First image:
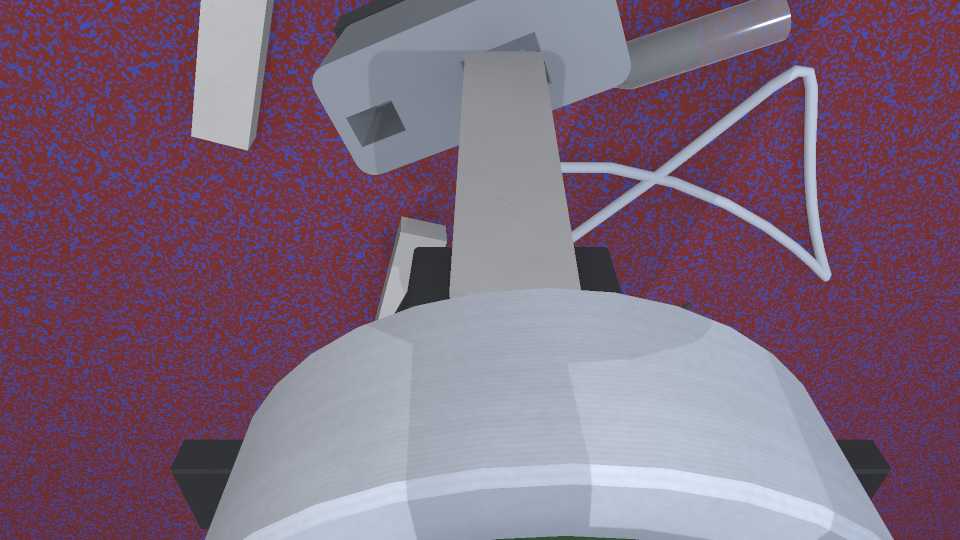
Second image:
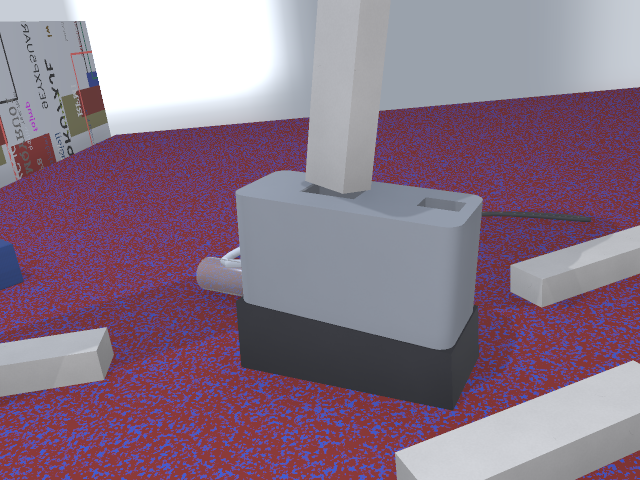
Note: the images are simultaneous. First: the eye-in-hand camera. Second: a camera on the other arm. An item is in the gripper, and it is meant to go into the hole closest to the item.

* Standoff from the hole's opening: 2.2 mm
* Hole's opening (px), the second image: [335, 189]
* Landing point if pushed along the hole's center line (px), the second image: [337, 189]
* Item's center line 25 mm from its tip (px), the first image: [504, 110]

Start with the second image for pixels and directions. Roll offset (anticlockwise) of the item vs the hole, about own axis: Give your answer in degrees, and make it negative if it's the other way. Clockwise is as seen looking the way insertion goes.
-21.6

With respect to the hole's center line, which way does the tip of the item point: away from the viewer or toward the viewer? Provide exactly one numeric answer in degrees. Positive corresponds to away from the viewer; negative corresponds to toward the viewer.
-4.2
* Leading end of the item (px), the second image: [337, 185]
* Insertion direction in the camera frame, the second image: [0.01, 0.92, 0.38]
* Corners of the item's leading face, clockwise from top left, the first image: [465, 51], [542, 51], [538, 99], [466, 99]
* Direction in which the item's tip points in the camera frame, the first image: [0.01, -0.68, 0.73]
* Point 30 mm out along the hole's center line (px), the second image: [334, 127]
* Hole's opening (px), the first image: [506, 73]
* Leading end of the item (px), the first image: [503, 76]

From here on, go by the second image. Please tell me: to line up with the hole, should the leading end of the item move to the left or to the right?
Left
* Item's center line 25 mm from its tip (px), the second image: [342, 133]

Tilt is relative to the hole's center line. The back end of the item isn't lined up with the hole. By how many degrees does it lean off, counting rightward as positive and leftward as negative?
+5.4°
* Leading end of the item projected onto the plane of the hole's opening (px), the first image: [502, 74]
